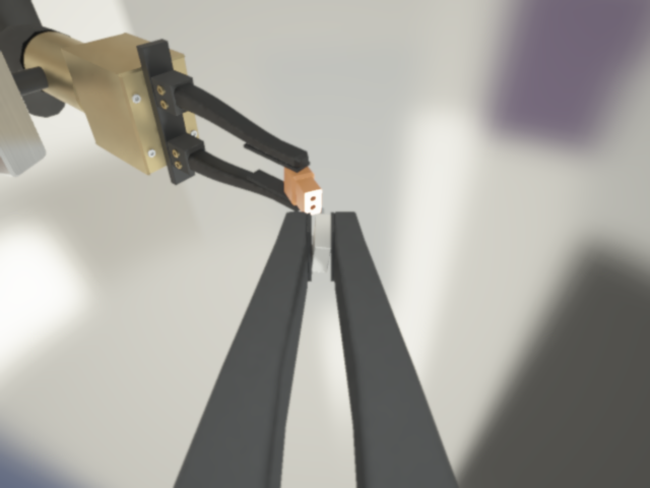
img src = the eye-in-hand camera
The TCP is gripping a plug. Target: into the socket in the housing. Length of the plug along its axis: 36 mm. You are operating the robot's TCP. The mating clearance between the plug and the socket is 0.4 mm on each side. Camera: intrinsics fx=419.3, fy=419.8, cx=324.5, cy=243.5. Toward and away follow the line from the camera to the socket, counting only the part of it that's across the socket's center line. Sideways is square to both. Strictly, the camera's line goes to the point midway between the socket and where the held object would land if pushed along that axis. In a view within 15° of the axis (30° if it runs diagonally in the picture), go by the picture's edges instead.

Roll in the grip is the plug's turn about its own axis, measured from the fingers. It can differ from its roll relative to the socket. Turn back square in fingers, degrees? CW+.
-8°
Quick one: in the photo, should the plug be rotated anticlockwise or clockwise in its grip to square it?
It should be rotated anticlockwise in its grip.
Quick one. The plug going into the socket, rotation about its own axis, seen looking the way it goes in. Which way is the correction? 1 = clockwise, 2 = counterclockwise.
2
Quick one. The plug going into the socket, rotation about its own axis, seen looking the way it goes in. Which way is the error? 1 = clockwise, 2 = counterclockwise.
1
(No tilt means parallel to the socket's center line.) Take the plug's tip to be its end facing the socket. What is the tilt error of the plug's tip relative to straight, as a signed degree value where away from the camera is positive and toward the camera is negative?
+22°
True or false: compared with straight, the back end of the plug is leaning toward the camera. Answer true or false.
true
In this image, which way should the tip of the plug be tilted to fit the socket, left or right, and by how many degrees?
Left, 16 degrees
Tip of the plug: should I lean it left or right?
Left.
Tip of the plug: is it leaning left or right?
Right.
